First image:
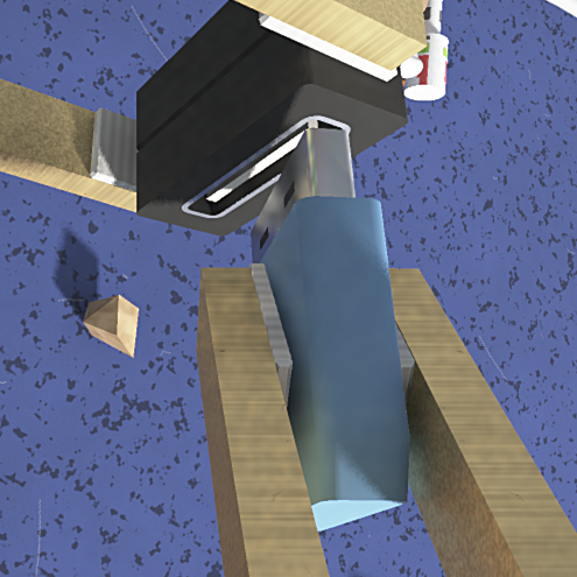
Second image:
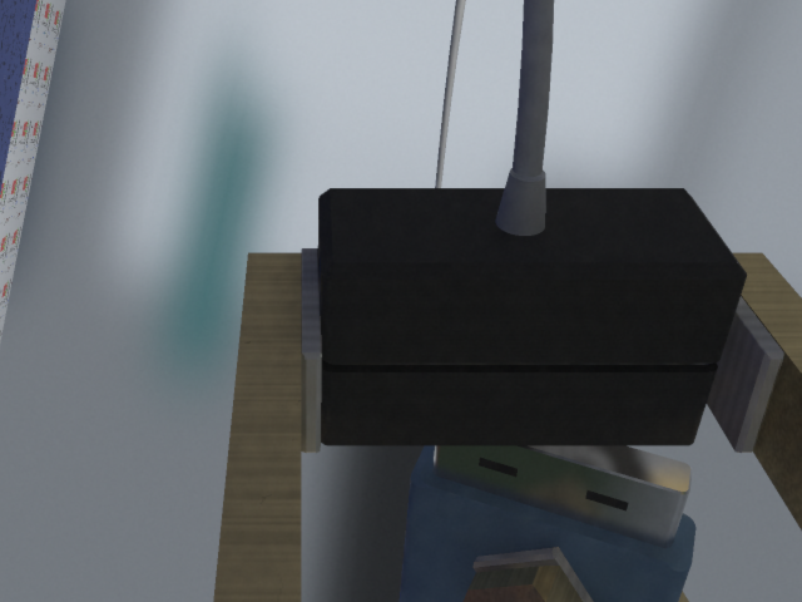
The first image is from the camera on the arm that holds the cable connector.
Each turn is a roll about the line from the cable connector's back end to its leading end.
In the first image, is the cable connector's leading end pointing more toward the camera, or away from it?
Away

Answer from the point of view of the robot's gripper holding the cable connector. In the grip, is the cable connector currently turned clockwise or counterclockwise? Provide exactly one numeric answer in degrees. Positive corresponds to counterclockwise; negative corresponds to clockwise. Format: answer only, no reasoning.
-4

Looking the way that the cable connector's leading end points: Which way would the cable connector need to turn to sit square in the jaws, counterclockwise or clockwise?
Counterclockwise

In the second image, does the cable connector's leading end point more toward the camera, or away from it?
Toward

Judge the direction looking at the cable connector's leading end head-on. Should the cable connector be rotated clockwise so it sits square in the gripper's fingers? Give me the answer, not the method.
Yes
